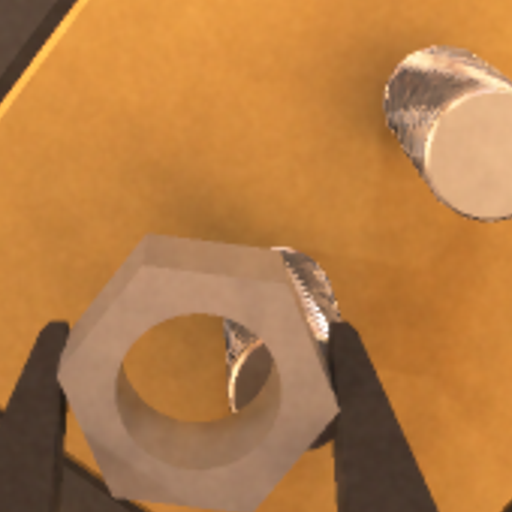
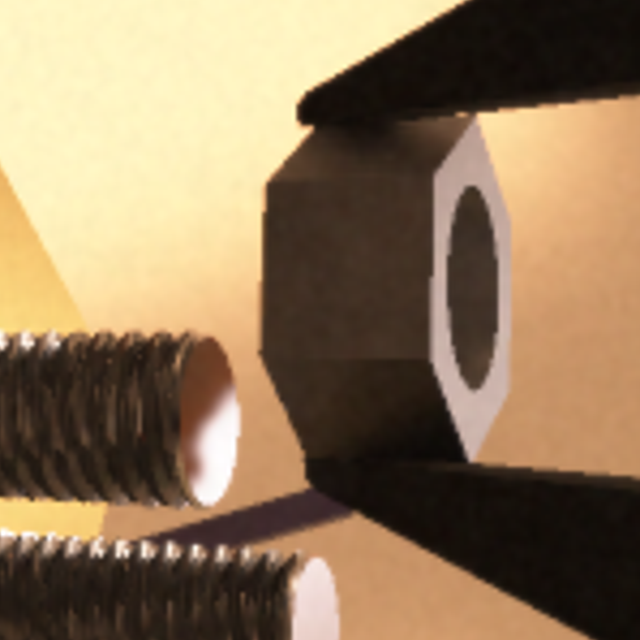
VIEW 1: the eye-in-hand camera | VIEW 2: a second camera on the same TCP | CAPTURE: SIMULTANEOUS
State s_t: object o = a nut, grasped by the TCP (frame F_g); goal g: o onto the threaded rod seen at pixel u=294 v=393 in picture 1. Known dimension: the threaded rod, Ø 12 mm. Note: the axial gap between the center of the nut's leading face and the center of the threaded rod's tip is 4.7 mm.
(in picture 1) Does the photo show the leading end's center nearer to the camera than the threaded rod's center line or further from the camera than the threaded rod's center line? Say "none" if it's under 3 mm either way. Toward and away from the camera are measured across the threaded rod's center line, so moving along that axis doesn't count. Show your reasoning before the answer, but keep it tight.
Picture 1: leading end at [197, 350], threaded rod at [294, 393]
Picture 2: leading end at [307, 289], threaded rod at [209, 420]
Let g be the gap along the axis, d the offset away from picture 1's camera, and s the offset to the right in picture 1
s ≈ -7.9 mm
In picture 1 it looks -4.9 mm out along the axis: 0.36 g + 0.93 d + 0.08 s = -4.9
In picture 2 it looks 6.1 mm out along the axis: 0.94 g - 0.33 d + 0.05 s = 6.1
Solving: g = 4.7 mm, d = -6.4 mm
Answer: nearer
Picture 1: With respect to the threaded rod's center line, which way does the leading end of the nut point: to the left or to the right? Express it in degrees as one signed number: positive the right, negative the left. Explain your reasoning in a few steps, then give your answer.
Leading end at [197, 350]
10 mm back along its center line: [198, 392]
If it were straight, that would be at [197, 392]
The difference has a component of 0.6 px to the right
At about 12.86 px/mm, that's 0.6 / 12.86 = 0.0 mm
Its tail end leans asin(0.0 / 10) = 0° that way
Answer: 0
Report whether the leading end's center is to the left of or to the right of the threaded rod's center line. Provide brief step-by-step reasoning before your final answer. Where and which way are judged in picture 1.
Leading end at [197, 350], threaded rod at [294, 393]
Gap along the axis ≈ 4.7 mm
Pushed straight on, it lands at [198, 332]
Its miss has a component of 90.4 px to the left
Scale that way ≈ 11.39 px/mm
Offset = 90.4 / 11.39 = 7.9 mm
Answer: left
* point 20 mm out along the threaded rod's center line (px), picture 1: [311, 486]
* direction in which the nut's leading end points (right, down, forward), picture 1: [0.00, -0.26, 0.97]
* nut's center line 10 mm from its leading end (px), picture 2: [470, 288]
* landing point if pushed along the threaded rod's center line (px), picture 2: [236, 289]
